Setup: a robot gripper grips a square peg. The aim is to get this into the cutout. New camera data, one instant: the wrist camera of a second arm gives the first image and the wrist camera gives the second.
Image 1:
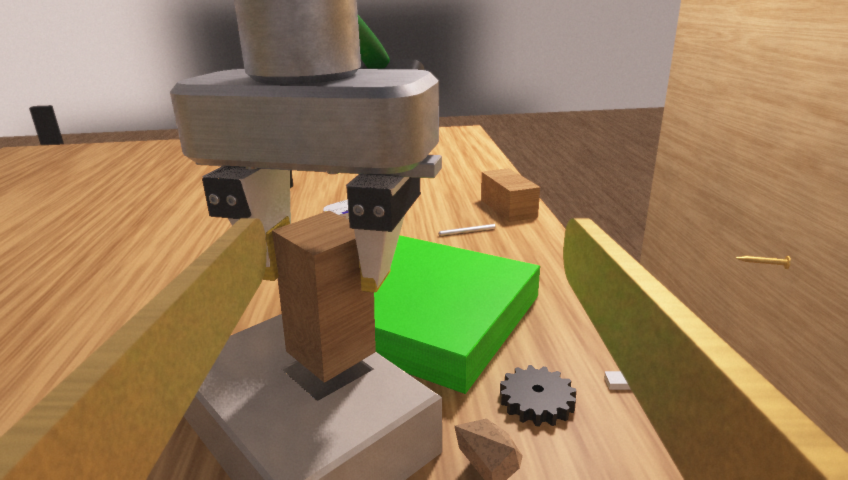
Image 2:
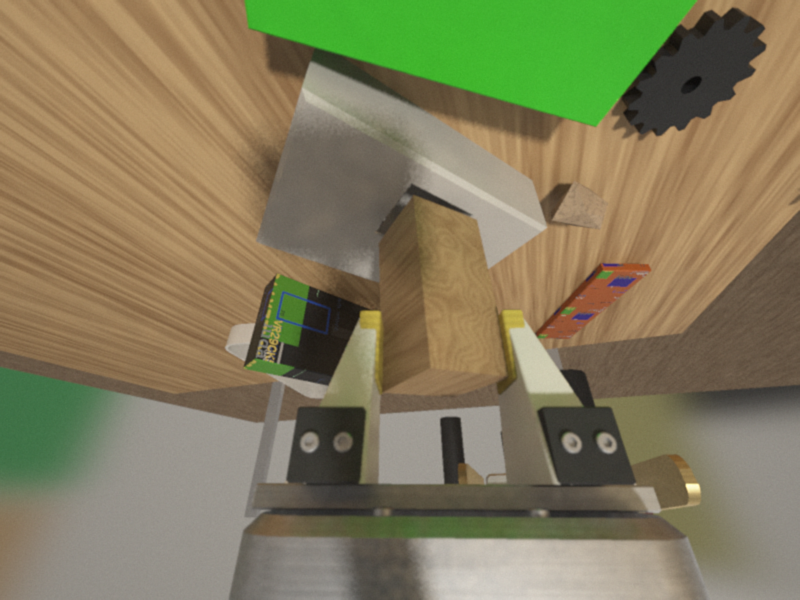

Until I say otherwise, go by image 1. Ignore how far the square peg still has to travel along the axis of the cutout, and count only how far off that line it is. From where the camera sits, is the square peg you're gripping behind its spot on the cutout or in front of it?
Behind
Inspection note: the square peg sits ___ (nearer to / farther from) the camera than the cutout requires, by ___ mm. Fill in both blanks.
Farther from, 2.6 mm
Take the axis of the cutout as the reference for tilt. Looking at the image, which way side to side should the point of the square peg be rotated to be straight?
Right
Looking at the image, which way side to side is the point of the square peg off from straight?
Left
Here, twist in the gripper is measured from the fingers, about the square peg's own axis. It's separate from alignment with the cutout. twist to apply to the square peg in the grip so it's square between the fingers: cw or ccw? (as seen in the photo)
ccw
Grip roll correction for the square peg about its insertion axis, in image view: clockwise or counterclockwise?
counterclockwise
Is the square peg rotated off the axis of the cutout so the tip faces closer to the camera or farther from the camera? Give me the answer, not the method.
farther
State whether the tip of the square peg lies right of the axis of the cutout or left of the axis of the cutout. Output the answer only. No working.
right
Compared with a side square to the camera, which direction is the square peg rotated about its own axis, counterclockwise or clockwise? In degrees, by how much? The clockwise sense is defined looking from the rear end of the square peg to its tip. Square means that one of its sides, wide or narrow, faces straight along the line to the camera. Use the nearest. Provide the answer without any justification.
counterclockwise, 35°
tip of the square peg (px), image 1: (330, 351)
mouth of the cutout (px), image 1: (327, 368)
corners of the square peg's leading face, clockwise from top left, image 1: (286, 351), (336, 325), (375, 352), (324, 382)
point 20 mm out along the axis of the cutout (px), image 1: (323, 334)
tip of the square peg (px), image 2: (426, 231)
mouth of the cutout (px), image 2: (422, 224)
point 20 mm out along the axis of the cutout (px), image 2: (423, 259)
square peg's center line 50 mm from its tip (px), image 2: (439, 340)
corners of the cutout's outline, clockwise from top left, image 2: (412, 185), (472, 216), (430, 254), (375, 232)
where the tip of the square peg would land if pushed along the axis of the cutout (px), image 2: (425, 218)
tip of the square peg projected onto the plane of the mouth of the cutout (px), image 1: (332, 364)
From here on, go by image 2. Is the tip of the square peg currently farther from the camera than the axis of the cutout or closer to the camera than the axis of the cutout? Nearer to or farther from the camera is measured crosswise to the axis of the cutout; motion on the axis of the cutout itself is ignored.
closer
